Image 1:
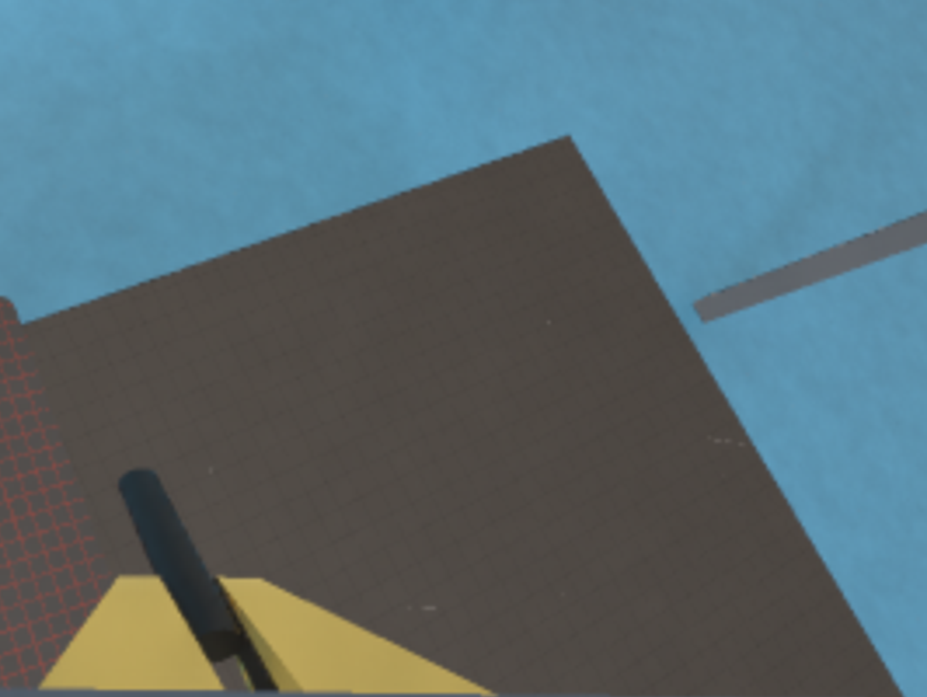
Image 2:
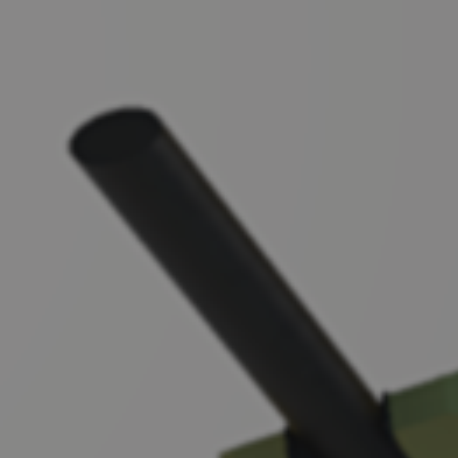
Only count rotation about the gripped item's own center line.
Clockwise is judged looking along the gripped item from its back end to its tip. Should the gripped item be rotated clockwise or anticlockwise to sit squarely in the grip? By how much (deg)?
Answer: clockwise, 18°

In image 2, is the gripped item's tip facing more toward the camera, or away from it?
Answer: toward

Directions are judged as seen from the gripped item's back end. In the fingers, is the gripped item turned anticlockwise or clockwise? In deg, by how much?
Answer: anticlockwise, 18°

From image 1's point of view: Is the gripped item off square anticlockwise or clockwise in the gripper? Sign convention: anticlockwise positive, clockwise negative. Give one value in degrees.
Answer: 18

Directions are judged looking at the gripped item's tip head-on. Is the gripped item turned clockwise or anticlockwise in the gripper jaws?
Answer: clockwise
